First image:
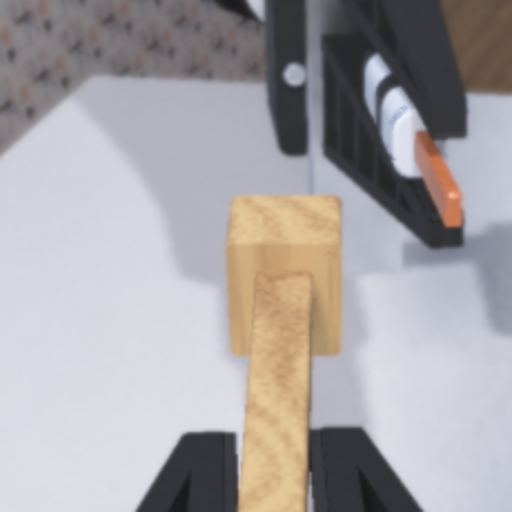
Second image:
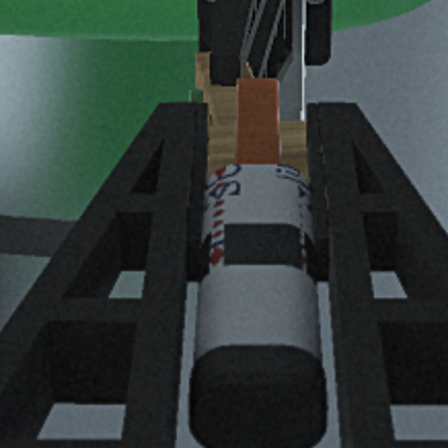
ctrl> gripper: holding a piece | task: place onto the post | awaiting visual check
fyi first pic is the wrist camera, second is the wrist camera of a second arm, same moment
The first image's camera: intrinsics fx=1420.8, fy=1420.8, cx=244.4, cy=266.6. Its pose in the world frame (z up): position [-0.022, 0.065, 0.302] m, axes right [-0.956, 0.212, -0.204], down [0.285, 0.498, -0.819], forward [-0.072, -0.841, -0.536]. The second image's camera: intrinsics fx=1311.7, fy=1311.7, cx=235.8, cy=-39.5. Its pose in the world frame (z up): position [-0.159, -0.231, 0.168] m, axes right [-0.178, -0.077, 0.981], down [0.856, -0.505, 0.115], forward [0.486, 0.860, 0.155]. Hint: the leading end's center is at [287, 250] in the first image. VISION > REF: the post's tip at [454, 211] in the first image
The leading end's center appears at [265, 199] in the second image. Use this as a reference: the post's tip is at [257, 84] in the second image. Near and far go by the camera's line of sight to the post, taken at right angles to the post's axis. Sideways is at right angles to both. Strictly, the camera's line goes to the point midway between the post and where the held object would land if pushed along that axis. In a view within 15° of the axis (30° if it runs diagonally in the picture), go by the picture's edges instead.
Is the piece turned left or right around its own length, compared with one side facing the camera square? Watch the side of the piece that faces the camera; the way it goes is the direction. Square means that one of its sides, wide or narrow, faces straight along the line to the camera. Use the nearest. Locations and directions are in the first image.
left
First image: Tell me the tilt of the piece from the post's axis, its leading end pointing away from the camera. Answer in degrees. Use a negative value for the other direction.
-6
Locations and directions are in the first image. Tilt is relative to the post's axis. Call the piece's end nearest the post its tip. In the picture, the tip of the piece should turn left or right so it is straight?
left
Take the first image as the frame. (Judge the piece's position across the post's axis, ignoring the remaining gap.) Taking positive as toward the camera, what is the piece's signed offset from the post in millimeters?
+8.4 mm
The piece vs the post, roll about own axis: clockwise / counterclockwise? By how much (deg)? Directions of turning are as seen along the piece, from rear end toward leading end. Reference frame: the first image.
0°
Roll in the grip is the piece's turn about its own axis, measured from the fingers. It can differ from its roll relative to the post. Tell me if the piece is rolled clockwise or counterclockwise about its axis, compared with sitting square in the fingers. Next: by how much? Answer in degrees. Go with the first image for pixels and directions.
0°
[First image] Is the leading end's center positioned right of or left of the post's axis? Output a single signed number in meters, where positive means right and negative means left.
-0.0225
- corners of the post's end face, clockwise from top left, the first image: [450, 198], [459, 197], [458, 225], [449, 225]
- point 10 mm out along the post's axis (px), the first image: [470, 242]
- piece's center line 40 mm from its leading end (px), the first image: [276, 459]
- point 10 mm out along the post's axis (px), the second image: [257, 49]
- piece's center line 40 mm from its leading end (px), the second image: [229, 98]
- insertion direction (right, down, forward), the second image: [-0.01, 0.38, -0.93]
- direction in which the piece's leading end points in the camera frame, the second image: [0.13, 0.25, -0.96]
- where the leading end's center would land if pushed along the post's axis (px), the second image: [265, 245]
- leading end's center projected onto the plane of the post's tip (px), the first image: [279, 215]
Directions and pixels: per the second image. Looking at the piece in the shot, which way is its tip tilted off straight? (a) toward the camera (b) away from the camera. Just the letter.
a
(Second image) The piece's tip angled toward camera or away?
toward
